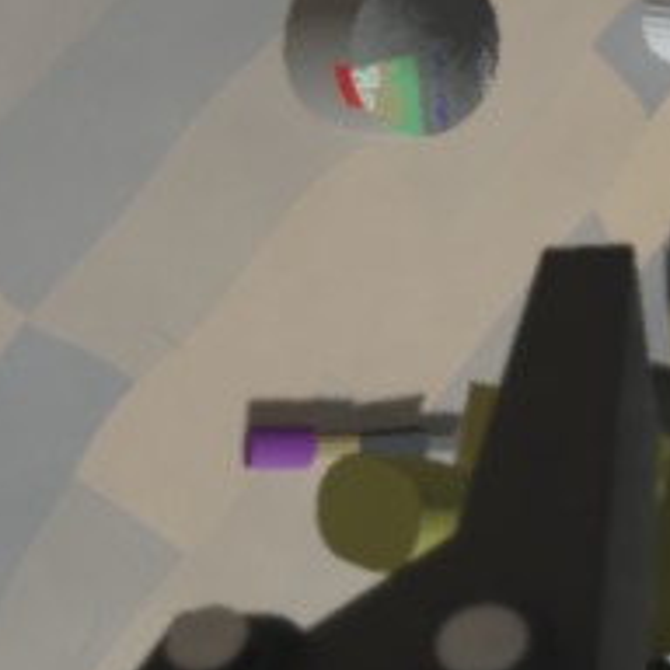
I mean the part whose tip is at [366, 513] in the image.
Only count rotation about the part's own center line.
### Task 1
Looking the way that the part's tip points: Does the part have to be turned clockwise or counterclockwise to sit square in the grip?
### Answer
counterclockwise
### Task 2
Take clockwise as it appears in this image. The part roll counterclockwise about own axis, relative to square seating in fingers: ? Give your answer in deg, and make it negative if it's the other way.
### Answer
6.3
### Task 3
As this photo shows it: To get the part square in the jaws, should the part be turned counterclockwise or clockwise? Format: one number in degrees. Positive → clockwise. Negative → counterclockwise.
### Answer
6.3
